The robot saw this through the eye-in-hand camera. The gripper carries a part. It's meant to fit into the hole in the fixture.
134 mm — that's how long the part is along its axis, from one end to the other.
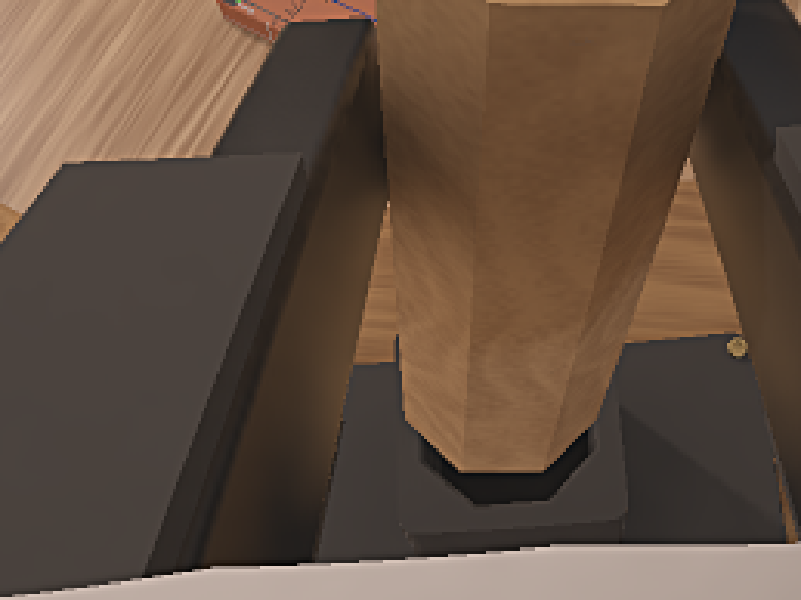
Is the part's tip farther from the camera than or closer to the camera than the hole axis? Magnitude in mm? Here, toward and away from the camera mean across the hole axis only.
Closer, 4.7 mm
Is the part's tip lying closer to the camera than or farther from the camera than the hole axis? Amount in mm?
Closer, 4.7 mm
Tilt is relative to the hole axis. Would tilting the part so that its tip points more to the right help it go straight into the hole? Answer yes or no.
yes
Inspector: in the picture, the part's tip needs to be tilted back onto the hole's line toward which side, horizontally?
Right
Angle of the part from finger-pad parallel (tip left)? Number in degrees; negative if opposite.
+5.9
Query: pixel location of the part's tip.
[500, 382]
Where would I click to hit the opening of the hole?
[507, 421]
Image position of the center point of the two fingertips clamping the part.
[537, 90]
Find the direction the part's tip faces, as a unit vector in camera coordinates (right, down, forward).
[-0.01, 0.59, 0.81]
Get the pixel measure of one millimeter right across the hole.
4.5
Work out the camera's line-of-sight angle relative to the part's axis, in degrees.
21.8 degrees
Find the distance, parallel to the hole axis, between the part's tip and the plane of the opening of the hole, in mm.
36.0 mm
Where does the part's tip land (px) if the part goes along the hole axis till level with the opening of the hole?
[509, 440]
